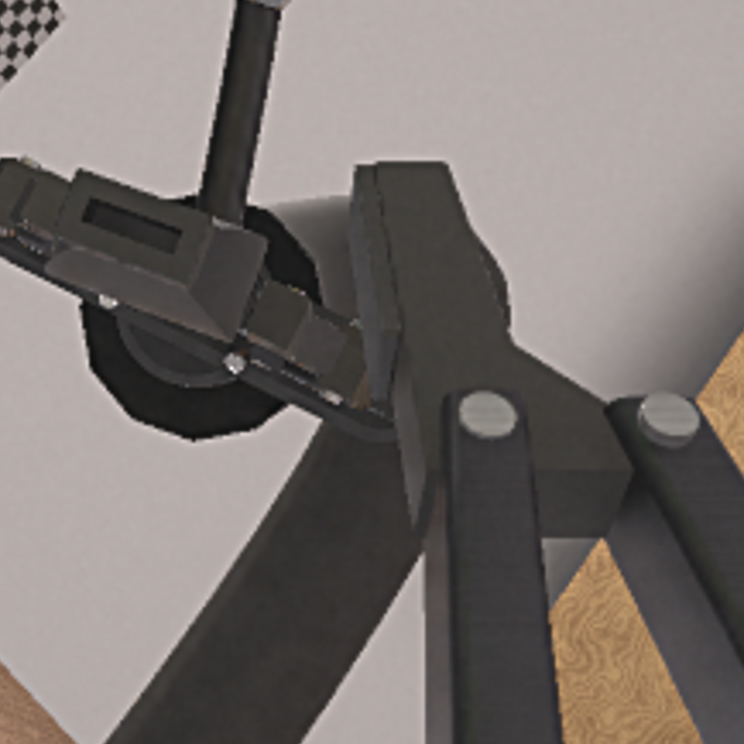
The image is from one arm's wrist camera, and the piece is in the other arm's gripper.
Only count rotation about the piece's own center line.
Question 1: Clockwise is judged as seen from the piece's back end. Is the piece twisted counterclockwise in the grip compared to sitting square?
no
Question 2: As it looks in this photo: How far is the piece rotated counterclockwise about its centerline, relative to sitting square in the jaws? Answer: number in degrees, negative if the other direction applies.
6
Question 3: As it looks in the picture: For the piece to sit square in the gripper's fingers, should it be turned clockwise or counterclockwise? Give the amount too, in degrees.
6° clockwise
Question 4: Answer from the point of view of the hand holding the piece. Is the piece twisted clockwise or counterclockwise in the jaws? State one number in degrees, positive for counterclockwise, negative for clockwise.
-6
